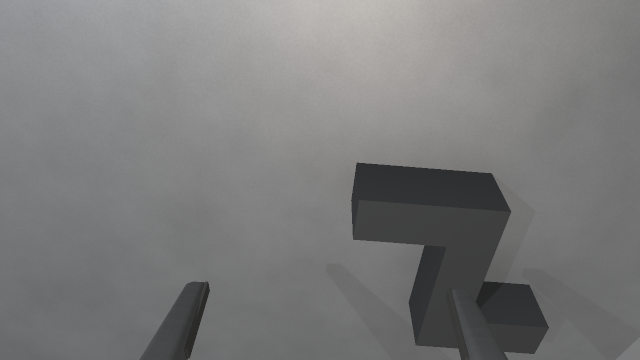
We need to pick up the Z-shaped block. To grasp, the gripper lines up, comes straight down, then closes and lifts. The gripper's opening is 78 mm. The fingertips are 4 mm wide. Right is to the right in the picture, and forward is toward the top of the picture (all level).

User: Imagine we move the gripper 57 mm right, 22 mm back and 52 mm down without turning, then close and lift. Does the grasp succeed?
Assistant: Yes
